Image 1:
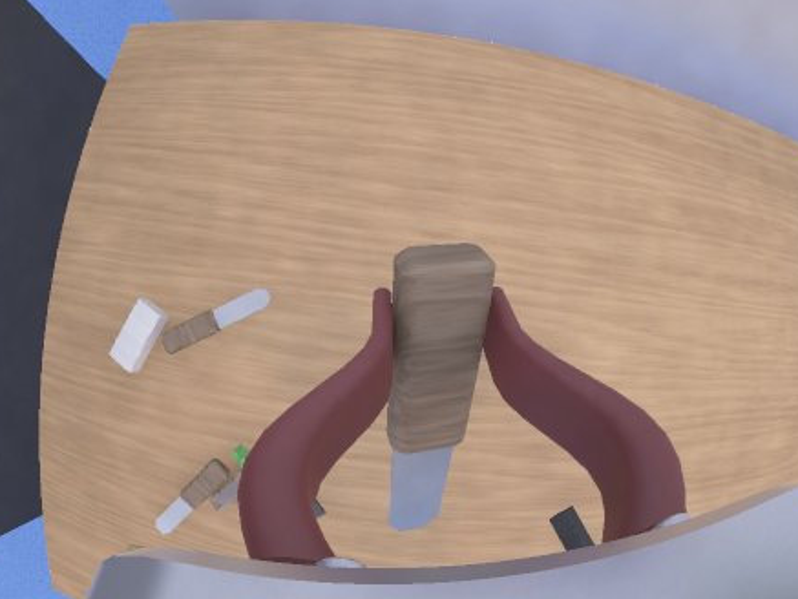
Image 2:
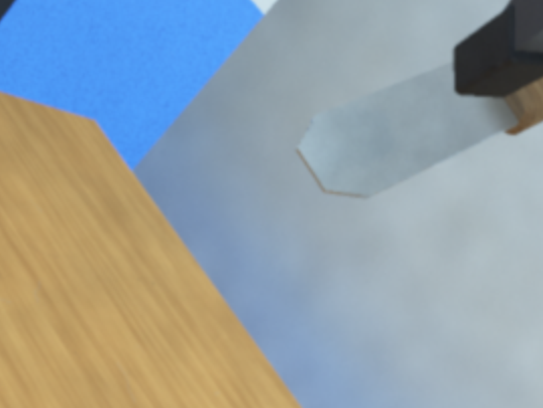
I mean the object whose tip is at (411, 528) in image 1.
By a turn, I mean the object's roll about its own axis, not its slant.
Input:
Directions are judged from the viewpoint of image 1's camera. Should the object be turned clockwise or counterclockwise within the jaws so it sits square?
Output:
clockwise
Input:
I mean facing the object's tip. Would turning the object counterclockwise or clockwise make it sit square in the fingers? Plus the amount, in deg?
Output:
counterclockwise, 11.8°
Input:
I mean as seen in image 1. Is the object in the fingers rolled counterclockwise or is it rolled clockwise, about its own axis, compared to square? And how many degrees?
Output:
counterclockwise, 11.8°
